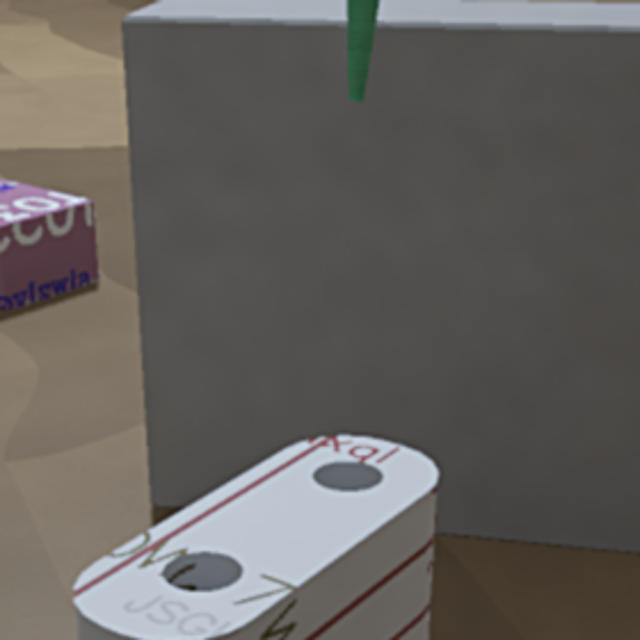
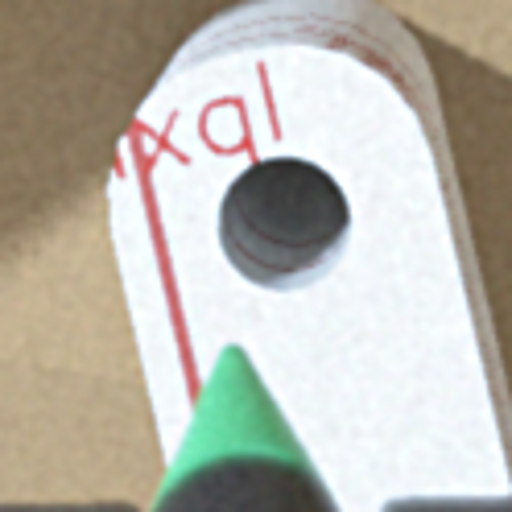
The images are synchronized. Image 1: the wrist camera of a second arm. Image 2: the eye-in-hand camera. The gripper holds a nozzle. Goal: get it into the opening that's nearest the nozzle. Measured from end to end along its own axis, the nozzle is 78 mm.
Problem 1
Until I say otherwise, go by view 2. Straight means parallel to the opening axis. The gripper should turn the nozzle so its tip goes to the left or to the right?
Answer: So the tip goes to the right.
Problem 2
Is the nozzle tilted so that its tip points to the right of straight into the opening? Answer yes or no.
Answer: no
